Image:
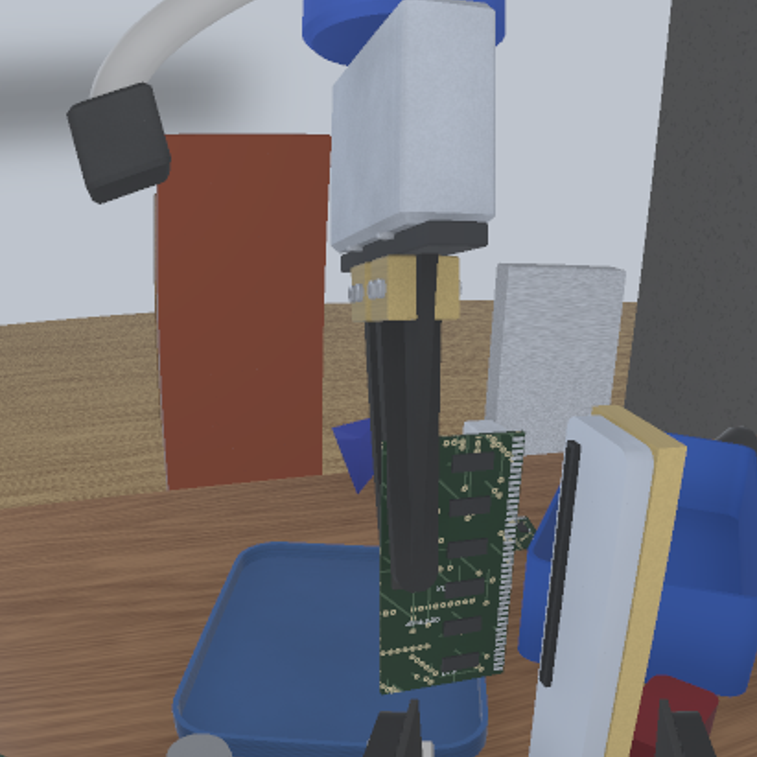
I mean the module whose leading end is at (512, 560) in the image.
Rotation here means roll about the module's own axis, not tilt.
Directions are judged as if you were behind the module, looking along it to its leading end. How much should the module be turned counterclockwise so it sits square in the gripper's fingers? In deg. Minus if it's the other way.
12
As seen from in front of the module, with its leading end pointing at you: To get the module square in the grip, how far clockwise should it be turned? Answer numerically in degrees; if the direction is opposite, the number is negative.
12
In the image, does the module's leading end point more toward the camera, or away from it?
Away
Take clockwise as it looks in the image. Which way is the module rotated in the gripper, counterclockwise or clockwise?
Clockwise
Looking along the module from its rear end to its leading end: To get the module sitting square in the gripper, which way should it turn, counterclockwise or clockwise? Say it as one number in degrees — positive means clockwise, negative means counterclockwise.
-12
